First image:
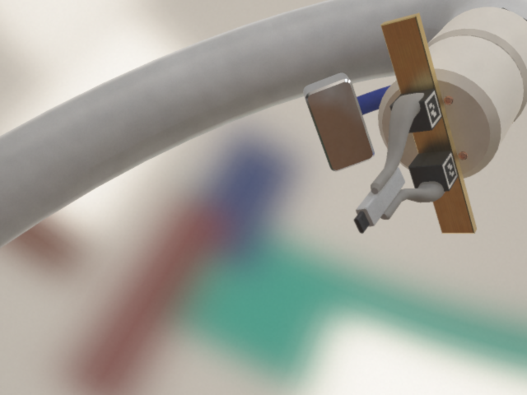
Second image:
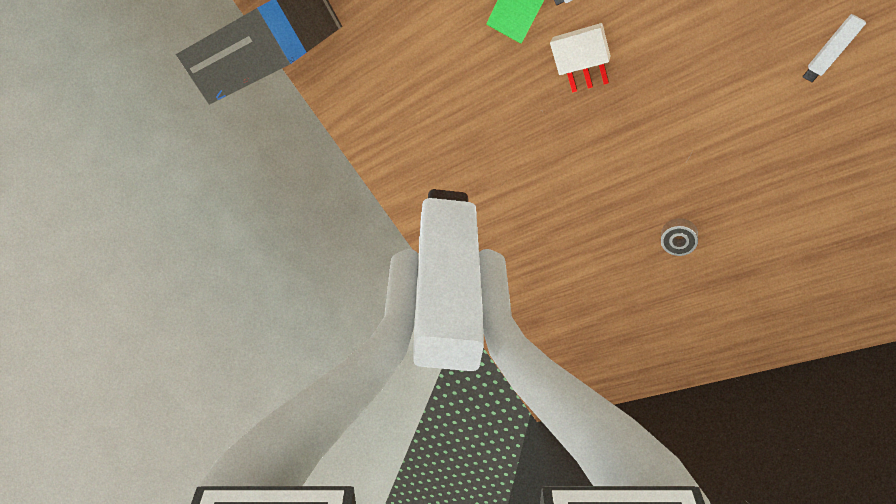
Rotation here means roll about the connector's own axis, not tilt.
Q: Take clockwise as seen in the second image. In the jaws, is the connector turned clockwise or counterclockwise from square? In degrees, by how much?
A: clockwise, 7 degrees

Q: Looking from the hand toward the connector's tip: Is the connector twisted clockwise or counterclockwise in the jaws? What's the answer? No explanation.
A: clockwise

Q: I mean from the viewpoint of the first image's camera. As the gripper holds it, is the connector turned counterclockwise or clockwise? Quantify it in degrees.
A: counterclockwise, 7 degrees

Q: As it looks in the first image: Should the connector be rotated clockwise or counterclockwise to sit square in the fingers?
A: clockwise
